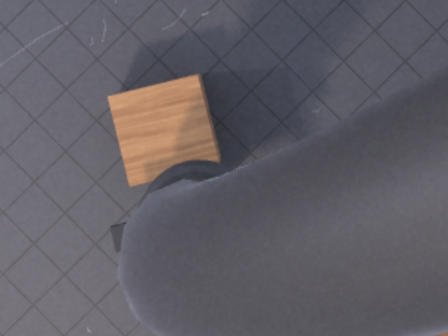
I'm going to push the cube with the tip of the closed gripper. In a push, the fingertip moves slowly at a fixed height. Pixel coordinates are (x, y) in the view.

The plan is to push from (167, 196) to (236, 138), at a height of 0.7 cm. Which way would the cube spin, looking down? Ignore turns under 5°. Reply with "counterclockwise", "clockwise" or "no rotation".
counterclockwise
